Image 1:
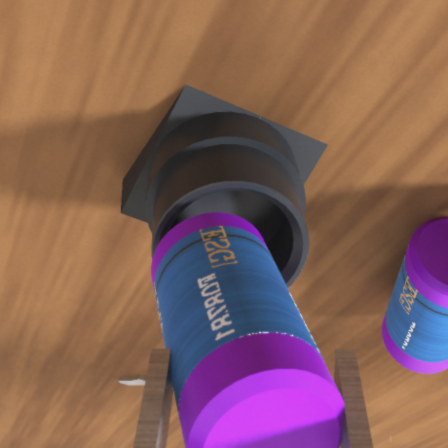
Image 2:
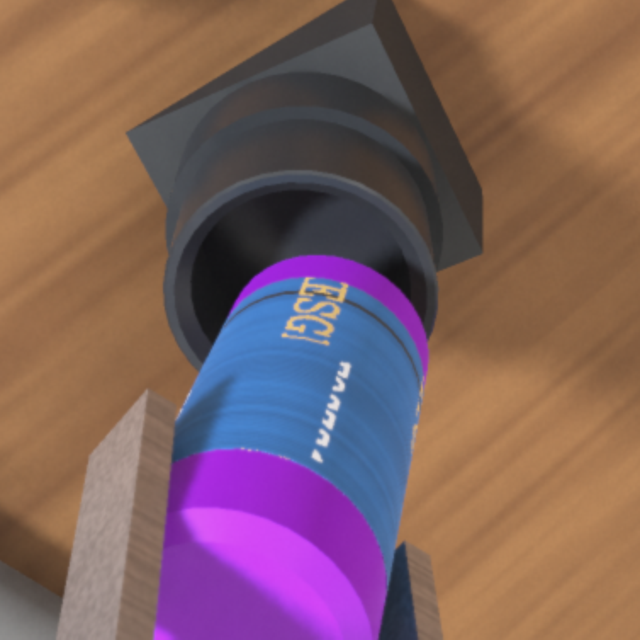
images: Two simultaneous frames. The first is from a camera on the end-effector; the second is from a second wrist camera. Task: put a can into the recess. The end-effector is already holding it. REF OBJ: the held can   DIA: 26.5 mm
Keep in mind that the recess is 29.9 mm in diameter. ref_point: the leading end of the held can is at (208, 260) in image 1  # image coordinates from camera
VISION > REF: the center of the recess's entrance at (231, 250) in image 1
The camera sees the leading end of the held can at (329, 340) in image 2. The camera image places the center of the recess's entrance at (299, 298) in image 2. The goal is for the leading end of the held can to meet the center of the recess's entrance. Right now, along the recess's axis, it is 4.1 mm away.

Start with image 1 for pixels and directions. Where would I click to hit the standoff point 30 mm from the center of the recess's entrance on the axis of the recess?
(241, 342)
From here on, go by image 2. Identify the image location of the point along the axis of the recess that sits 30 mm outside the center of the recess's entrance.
(292, 436)
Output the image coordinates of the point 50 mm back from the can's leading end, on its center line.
(238, 609)
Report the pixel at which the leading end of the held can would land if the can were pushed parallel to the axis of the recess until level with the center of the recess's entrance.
(329, 324)
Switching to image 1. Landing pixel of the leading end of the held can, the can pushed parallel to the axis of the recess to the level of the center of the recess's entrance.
(207, 249)
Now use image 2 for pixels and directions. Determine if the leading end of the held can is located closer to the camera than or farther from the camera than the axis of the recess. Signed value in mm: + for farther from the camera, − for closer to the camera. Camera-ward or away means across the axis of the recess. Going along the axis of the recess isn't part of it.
4
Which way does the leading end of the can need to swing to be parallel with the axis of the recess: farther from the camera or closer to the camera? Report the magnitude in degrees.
closer, 1.5°
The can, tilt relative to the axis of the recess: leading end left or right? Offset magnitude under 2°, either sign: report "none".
right
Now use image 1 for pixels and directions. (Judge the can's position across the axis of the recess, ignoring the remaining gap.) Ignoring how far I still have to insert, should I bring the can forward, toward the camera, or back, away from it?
I should bring it back.
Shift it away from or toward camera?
Away
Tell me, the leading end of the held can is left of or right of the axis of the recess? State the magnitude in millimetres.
left, 5 mm
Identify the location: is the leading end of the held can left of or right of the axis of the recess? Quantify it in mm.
left, 5 mm
